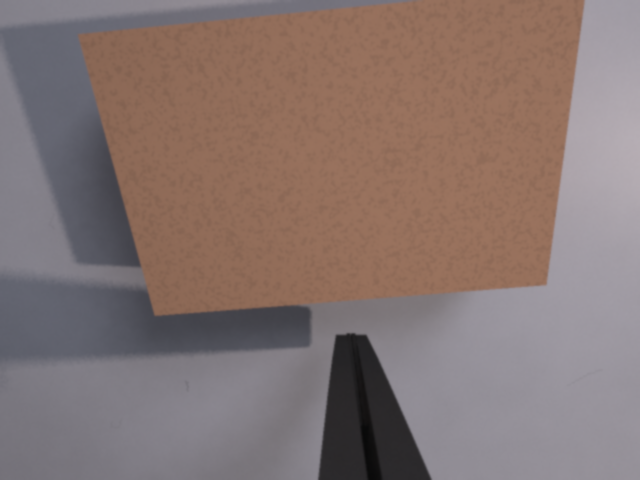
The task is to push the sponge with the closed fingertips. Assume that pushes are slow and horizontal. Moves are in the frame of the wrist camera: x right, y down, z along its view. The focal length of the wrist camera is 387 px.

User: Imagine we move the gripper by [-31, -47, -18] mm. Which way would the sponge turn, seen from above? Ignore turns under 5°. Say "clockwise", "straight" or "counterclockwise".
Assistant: clockwise

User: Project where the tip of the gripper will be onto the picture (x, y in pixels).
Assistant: [236, 190]

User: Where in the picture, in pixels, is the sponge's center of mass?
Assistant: [336, 163]

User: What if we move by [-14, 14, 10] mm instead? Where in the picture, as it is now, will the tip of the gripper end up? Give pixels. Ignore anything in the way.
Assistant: [306, 388]

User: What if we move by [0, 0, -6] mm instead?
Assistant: [351, 360]

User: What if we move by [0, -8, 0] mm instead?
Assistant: [350, 327]

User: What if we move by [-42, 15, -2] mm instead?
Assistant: [210, 407]
